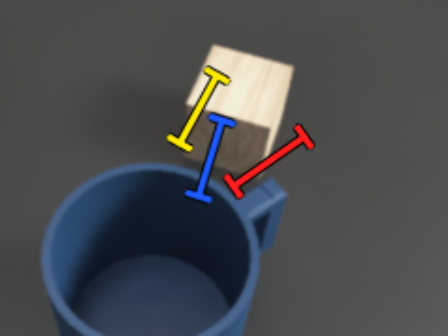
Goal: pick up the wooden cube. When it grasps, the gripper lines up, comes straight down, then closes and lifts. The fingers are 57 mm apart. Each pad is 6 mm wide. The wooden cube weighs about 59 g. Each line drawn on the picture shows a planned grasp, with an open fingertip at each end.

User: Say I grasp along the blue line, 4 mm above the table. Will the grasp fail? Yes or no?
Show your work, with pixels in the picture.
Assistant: Open fingertips: [198, 196] and [222, 120]
Way in: a finger hits the wooden cube at [233, 67].
Answer: Yes
